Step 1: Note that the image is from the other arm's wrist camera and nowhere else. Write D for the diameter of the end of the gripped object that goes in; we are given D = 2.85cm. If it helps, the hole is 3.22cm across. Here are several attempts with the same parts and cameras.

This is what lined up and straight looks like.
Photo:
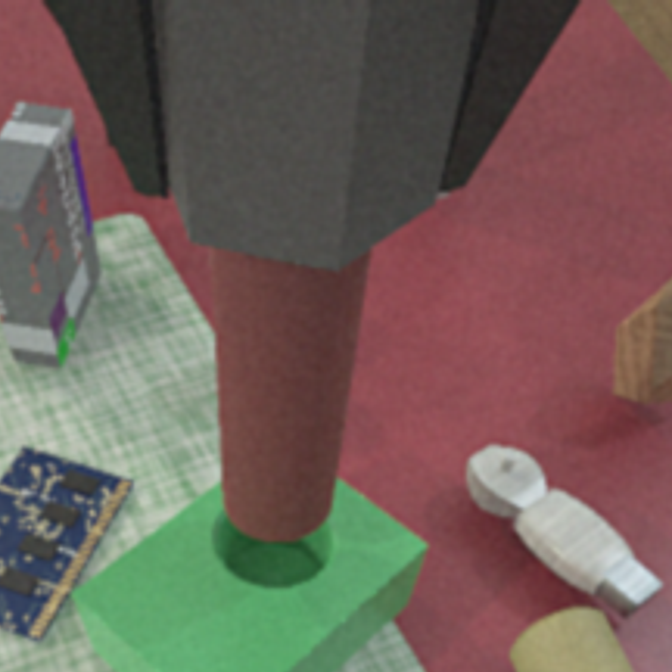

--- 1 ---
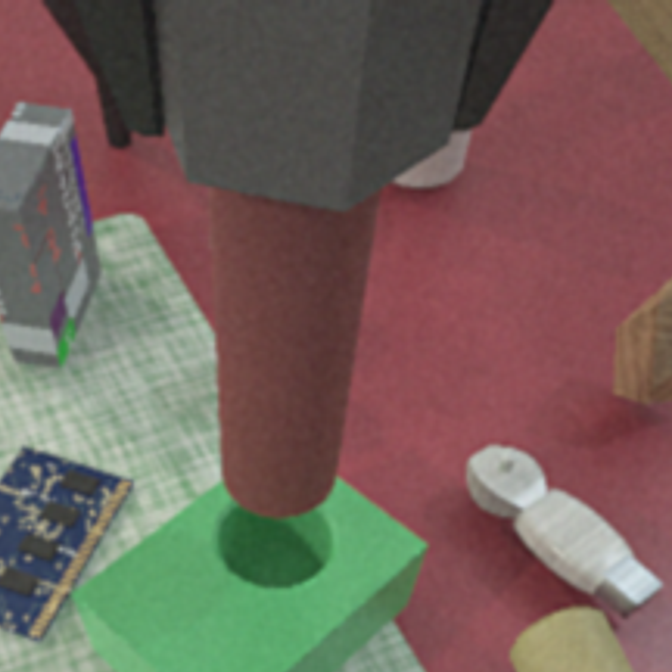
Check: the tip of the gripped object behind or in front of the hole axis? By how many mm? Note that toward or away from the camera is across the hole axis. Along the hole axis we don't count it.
1 mm behind

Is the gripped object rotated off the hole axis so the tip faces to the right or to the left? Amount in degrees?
0°

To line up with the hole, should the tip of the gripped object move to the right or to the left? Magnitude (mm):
0 mm
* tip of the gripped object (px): (279, 471)
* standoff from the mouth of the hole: 24 mm

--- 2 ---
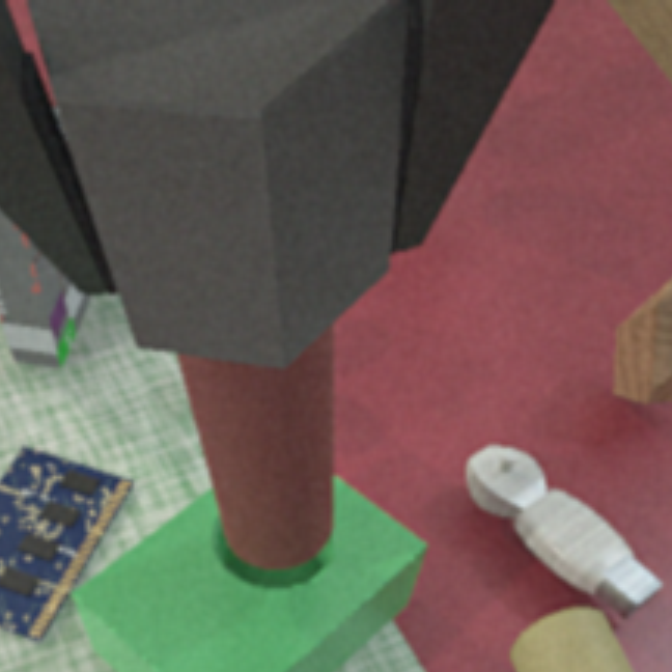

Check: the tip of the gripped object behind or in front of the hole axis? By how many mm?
6 mm in front

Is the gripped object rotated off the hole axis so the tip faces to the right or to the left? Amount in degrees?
6° right

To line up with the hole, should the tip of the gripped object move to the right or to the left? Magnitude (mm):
1 mm left
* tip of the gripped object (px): (278, 519)
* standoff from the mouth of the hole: 14 mm

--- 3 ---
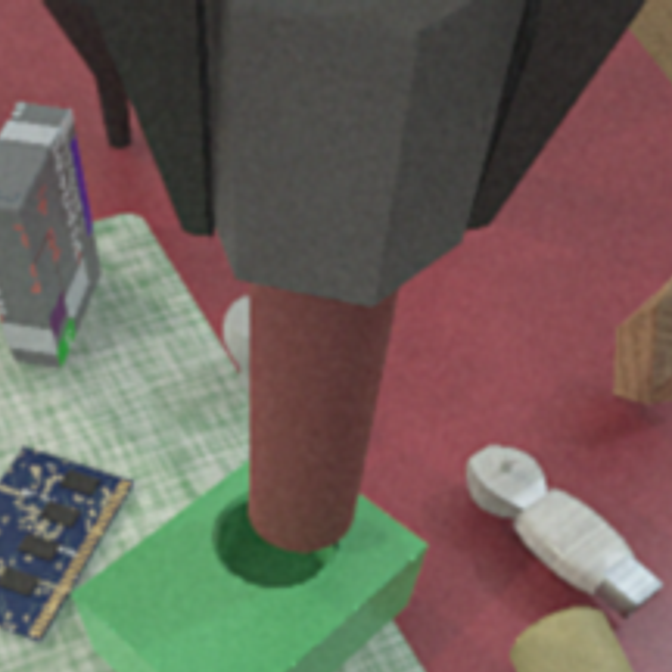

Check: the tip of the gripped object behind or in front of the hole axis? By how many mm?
4 mm behind

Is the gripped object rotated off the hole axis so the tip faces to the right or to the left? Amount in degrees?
0°

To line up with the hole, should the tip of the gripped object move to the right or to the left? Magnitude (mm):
6 mm left
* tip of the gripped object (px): (301, 508)
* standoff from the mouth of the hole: 8 mm

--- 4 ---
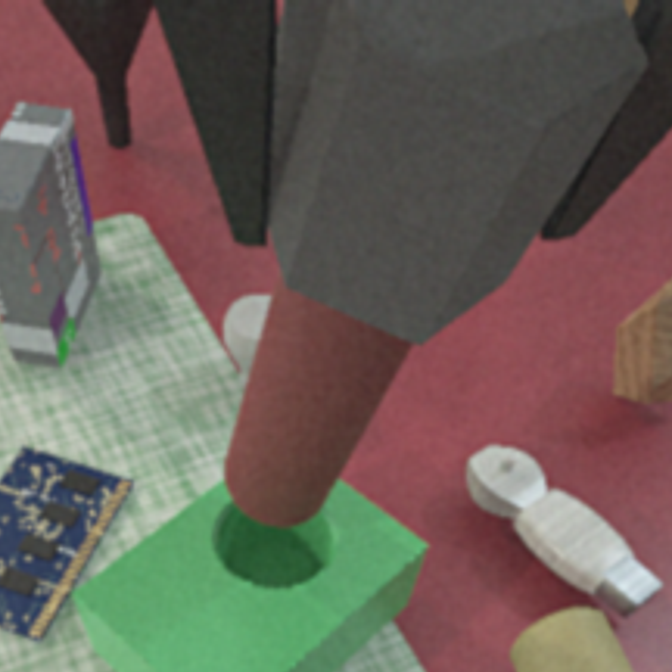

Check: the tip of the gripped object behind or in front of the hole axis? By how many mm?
8 mm behind

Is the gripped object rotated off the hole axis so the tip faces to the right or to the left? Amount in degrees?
12° left

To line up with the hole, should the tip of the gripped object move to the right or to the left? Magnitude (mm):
1 mm right
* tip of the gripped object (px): (276, 477)
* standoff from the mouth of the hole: 14 mm

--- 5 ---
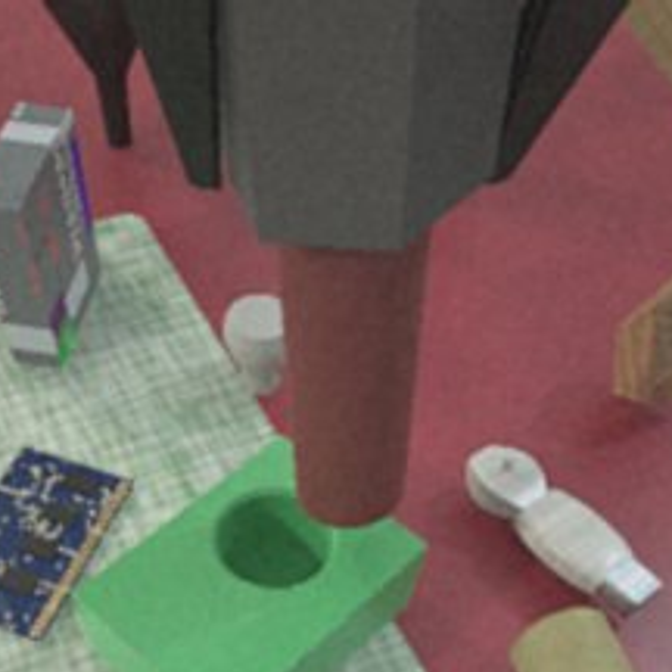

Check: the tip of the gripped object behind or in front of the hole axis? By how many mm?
8 mm behind

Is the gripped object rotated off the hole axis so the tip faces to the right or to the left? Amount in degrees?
7° right

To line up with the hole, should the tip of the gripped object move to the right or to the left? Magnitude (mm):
18 mm left
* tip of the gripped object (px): (350, 486)
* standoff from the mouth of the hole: 13 mm

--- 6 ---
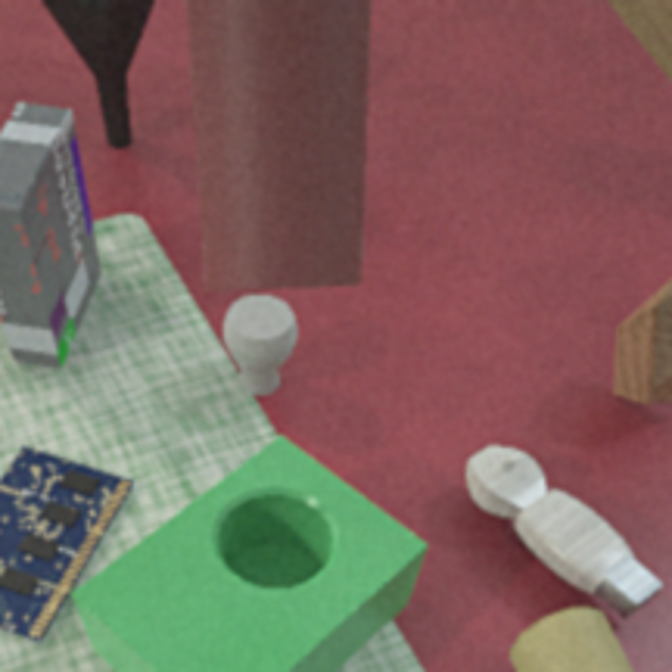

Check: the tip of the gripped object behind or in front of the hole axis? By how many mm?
3 mm in front

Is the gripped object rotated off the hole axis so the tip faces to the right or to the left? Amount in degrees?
4° right

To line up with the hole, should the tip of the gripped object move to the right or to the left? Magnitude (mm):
1 mm right
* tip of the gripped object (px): (283, 287)
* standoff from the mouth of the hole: 72 mm

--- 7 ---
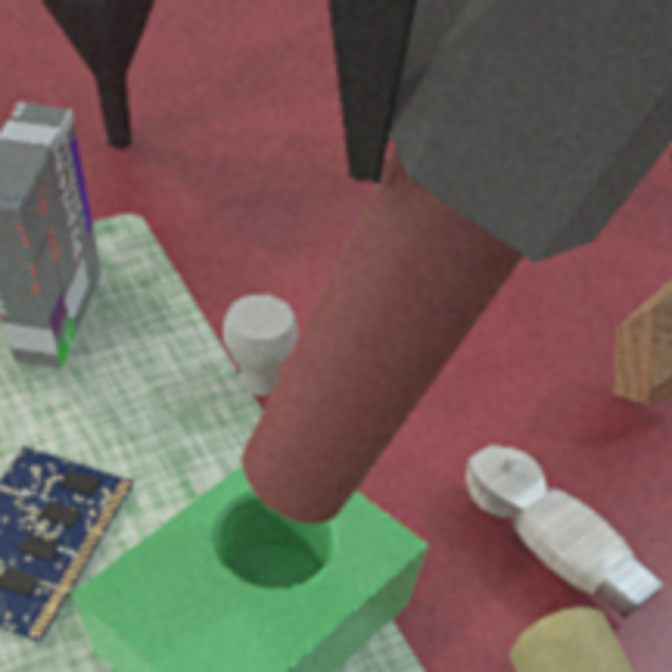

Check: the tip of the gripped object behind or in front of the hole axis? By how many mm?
1 mm behind

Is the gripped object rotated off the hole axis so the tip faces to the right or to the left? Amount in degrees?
22° left

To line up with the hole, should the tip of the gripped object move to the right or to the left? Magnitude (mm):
4 mm left
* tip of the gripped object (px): (295, 477)
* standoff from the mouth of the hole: 21 mm
